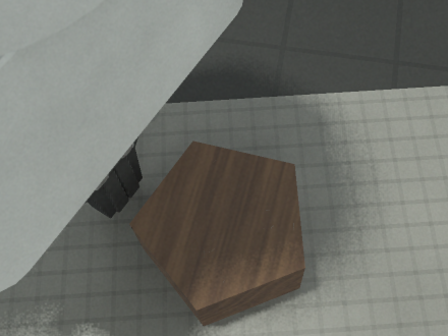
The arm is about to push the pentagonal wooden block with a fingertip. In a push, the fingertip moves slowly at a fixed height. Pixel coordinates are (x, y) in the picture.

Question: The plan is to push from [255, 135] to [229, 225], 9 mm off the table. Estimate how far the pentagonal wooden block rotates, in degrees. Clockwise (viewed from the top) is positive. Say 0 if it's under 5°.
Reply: 0
